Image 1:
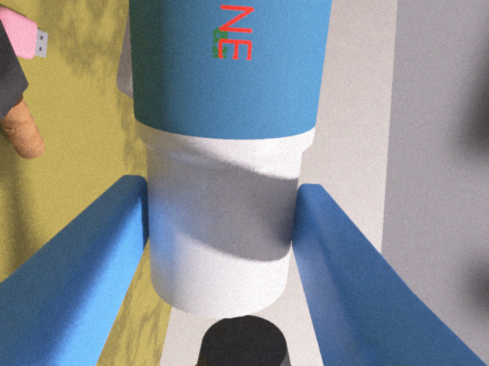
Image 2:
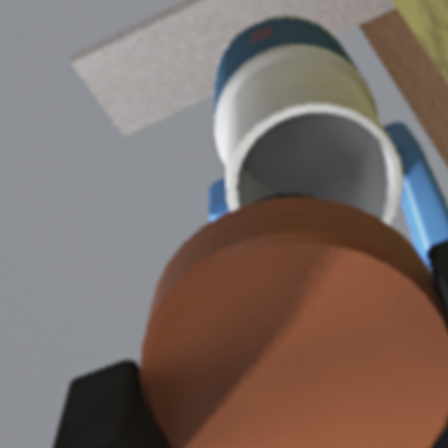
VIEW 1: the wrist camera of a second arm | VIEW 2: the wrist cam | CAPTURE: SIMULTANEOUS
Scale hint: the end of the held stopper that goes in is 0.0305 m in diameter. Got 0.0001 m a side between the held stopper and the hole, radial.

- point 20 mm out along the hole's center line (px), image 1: [216, 333]
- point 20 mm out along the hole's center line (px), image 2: [328, 231]
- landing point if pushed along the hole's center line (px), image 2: [279, 204]
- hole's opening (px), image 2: [315, 187]
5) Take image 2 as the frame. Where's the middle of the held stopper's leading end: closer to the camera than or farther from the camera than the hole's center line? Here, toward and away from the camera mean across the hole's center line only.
farther
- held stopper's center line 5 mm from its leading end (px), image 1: [243, 357]
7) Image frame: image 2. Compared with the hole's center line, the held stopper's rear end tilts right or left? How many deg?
left, 3 deg
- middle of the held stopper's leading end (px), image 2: [289, 256]
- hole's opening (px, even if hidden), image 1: [219, 272]
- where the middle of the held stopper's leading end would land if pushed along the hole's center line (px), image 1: [249, 276]
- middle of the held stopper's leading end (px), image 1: [244, 343]
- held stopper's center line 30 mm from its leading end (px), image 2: [298, 360]
